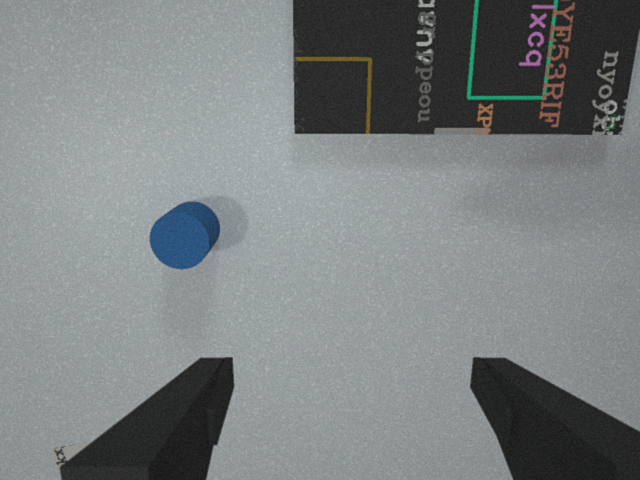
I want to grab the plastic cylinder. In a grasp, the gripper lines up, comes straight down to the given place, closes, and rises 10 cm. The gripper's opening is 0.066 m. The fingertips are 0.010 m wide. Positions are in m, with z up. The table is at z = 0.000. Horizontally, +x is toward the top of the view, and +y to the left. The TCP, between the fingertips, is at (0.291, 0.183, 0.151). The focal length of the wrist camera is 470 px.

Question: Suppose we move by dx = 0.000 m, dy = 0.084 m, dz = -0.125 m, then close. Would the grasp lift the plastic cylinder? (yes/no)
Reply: yes
